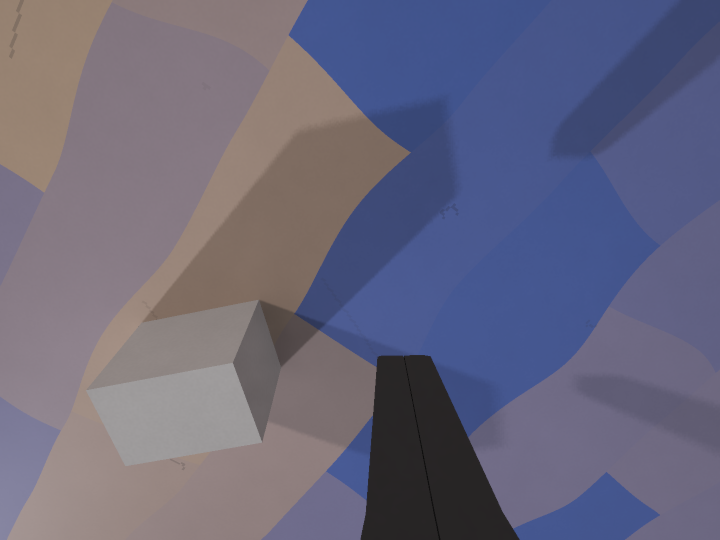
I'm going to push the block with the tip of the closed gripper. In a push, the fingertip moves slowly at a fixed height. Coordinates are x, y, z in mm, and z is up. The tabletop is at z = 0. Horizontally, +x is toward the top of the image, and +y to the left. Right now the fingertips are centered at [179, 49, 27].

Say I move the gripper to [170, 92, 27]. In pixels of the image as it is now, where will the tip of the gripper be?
[225, 394]

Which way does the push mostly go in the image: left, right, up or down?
left

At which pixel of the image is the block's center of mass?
[196, 377]

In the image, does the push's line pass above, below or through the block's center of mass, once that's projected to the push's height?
Through it

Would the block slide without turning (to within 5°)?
Yes

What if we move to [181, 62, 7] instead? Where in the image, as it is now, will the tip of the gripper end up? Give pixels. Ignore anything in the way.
[347, 316]
